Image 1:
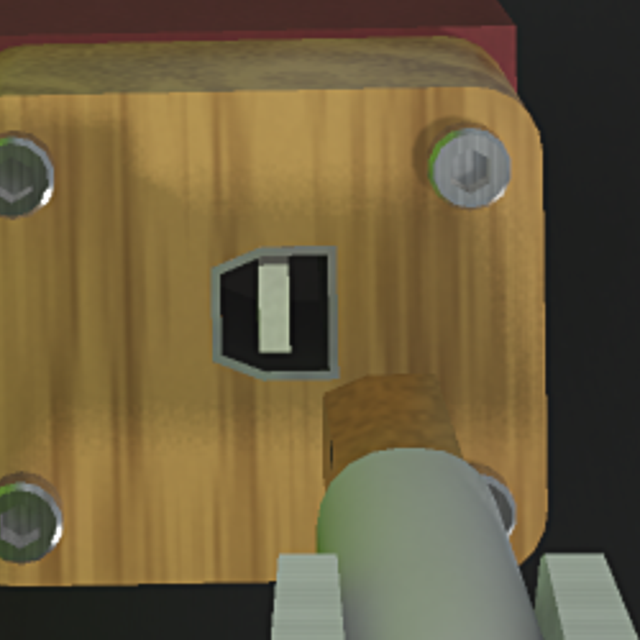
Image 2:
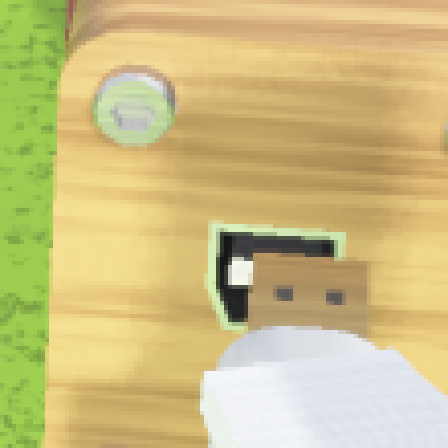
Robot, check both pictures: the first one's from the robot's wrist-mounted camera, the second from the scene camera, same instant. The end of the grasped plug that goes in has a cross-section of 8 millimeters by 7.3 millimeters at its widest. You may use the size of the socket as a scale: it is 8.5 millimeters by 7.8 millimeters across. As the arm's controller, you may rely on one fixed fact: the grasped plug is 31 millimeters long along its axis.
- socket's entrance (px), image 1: (274, 313)
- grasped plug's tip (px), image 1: (378, 432)
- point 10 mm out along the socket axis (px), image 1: (280, 378)
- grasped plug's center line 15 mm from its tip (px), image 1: (413, 577)
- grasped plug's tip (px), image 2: (306, 299)
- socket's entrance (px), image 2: (273, 280)
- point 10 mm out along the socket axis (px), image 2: (264, 354)
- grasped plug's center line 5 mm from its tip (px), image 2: (305, 336)
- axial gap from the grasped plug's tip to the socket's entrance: 12.1 mm
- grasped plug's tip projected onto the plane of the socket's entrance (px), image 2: (316, 210)
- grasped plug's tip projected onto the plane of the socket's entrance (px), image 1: (361, 347)
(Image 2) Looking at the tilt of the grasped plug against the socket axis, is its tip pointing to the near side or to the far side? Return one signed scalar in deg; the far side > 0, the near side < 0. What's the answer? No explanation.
1.7
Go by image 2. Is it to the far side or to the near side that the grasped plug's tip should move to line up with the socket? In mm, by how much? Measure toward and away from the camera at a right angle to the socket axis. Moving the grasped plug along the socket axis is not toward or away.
far side, 6.3 mm
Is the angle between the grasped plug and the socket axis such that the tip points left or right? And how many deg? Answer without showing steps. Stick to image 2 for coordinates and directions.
left, 2.1°
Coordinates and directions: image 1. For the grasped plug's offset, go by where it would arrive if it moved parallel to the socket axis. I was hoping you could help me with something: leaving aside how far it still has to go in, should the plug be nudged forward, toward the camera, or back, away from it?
forward
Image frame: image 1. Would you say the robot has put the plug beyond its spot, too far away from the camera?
Yes
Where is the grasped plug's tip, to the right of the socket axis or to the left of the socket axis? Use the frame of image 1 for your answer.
right
